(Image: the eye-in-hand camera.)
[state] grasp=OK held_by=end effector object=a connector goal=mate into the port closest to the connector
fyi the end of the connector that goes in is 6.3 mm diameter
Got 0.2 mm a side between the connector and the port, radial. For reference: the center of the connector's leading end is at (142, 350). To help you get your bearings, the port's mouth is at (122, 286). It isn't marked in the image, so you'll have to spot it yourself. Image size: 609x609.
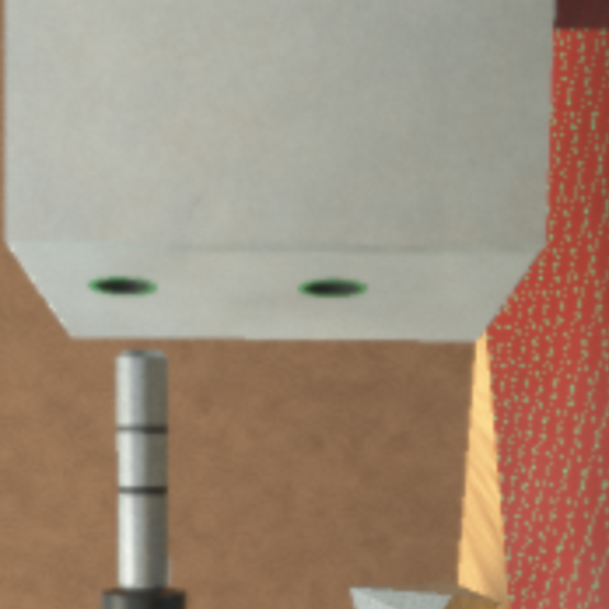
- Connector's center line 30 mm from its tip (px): (144, 591)
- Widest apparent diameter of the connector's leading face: 36 px
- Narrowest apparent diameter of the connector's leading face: 2 px
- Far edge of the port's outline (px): (123, 293)
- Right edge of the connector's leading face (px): (160, 350)
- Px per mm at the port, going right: 8.3
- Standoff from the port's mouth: 7.0 mm
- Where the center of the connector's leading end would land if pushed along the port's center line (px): (142, 292)
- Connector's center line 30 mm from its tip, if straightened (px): (140, 593)
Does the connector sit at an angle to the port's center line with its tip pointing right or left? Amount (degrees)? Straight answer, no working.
Left, 1 degree
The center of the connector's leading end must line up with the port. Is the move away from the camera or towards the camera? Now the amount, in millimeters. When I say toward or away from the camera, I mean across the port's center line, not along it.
Towards, 2.3 mm
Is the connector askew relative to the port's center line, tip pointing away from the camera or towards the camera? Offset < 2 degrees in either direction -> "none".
Towards
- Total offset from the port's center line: 3.4 mm
